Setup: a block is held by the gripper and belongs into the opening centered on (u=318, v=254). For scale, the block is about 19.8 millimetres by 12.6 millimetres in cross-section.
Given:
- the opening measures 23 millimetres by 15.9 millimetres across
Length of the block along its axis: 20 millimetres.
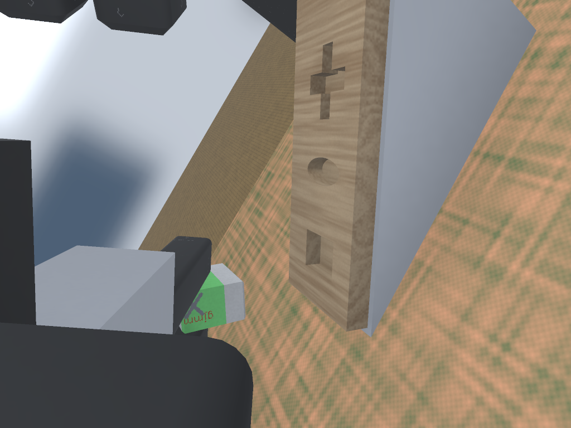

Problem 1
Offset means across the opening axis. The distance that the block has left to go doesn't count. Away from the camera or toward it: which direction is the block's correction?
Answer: Away from the camera.
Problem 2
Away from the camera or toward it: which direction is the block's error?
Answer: Toward the camera.
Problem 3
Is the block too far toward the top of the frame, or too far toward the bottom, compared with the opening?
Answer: Too far toward the bottom
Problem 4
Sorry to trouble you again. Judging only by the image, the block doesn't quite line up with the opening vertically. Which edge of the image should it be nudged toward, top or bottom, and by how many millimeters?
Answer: Top, 9.3 mm
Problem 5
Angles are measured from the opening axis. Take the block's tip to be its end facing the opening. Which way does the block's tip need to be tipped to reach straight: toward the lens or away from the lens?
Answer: Toward the lens, by 2°.
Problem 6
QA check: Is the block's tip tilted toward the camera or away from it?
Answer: The tip is tilted 2° away from the camera.
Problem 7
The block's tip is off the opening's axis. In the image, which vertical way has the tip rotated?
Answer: Up
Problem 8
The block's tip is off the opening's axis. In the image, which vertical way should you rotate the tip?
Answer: Down
